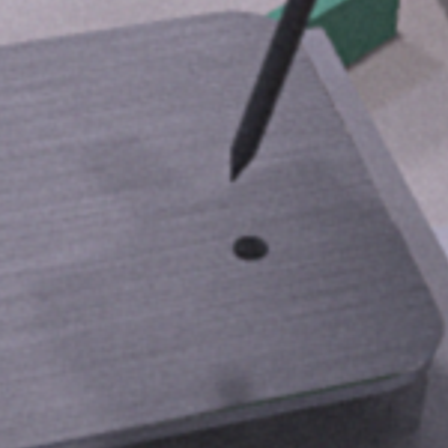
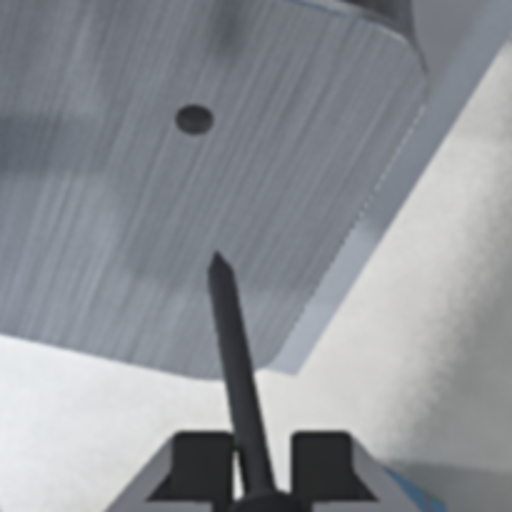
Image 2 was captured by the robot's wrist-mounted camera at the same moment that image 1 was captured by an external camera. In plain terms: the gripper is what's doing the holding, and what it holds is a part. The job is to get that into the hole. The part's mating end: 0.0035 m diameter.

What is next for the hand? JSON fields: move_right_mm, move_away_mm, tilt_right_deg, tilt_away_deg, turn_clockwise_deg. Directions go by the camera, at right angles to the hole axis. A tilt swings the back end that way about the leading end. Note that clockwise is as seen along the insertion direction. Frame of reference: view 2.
{"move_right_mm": -3.4, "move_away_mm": -6.0, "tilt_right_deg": -6, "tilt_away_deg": 14, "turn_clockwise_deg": 0}
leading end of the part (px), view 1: [231, 181]
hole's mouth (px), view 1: [250, 248]
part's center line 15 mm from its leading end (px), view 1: [266, 92]
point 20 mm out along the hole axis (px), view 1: [255, 139]
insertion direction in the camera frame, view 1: [-0.01, 0.73, 0.68]
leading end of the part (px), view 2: [216, 252]
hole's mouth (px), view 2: [194, 120]
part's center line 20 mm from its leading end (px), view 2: [233, 344]
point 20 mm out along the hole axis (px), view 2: [189, 228]
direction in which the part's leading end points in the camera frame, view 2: [-0.12, -0.62, 0.77]
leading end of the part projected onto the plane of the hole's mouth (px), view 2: [219, 156]
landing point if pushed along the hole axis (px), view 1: [228, 279]
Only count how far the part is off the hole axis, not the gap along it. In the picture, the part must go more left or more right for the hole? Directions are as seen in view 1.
More right
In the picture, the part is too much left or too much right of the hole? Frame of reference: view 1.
Too much left
